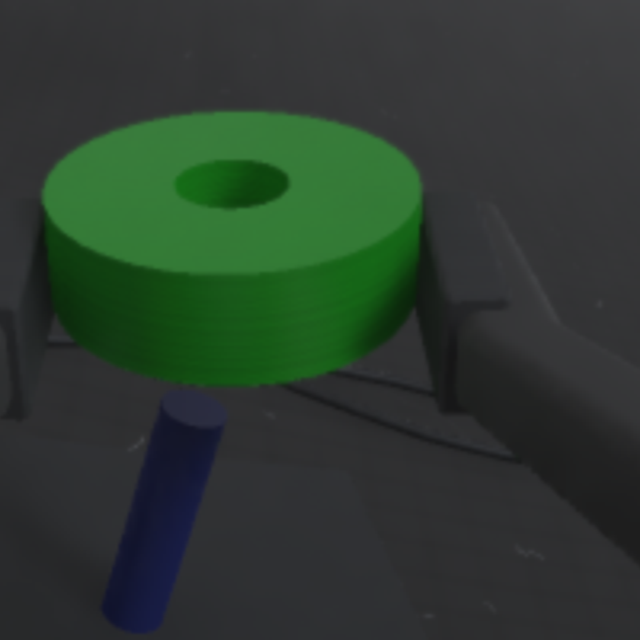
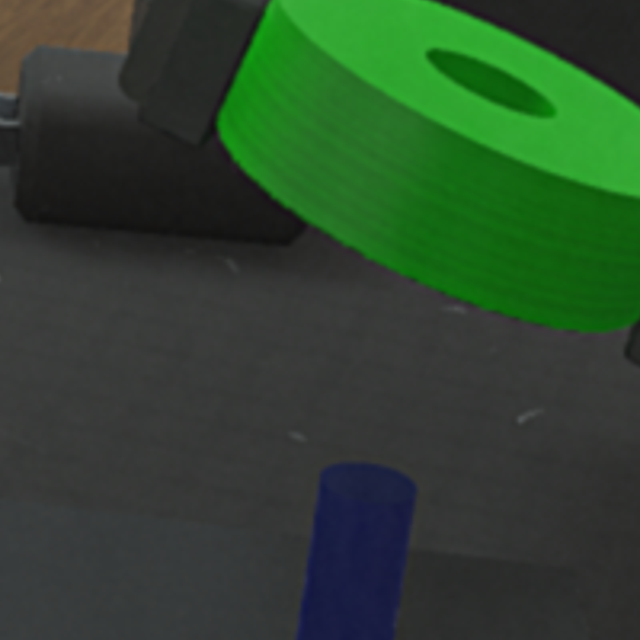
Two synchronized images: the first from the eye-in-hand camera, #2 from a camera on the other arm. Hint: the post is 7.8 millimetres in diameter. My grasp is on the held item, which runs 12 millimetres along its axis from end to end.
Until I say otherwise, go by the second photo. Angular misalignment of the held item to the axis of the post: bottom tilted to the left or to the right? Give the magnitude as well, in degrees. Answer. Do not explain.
16.1° left

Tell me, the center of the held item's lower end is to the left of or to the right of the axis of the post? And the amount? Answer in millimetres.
1.5 mm right

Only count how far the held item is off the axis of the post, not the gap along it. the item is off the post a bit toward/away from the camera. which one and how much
away, 8.4 mm

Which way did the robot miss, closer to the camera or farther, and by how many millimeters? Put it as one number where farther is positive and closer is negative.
+8.4 mm

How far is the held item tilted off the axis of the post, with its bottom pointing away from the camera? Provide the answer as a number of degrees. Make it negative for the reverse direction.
-2.1

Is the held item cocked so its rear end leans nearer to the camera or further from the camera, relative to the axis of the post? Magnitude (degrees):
2.1° further

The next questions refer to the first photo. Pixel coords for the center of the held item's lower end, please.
(234, 288)

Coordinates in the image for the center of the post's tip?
(194, 408)

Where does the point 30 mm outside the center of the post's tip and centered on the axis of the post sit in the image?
(263, 171)

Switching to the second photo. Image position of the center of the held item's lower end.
(429, 214)

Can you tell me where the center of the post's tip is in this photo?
(368, 482)

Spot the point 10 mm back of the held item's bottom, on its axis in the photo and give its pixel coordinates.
(481, 104)

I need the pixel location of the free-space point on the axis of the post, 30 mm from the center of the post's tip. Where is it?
(423, 123)

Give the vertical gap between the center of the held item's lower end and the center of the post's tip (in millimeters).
19.9

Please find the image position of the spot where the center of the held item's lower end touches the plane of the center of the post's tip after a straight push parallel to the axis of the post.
(393, 444)

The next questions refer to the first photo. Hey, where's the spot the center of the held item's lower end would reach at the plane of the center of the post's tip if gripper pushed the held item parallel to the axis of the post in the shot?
(186, 446)

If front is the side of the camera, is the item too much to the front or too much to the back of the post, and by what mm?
Too much to the front, 8.6 mm.

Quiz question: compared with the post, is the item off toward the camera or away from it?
Toward it
